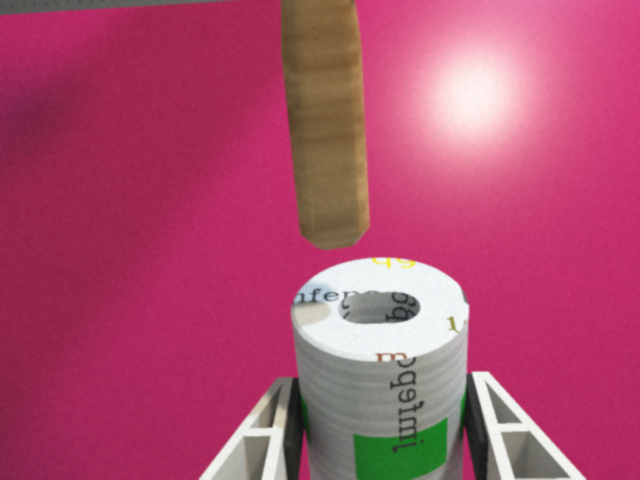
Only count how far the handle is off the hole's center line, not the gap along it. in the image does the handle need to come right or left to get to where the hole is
right
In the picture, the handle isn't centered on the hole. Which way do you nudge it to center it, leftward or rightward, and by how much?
Rightward, 9.4 mm
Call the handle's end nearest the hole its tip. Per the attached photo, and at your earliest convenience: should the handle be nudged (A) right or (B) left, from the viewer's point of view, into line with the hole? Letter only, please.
A
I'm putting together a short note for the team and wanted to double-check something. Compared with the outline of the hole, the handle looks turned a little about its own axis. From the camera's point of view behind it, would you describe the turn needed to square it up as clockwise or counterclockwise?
Clockwise
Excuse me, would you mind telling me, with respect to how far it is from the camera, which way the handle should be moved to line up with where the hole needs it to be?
Nearer the camera
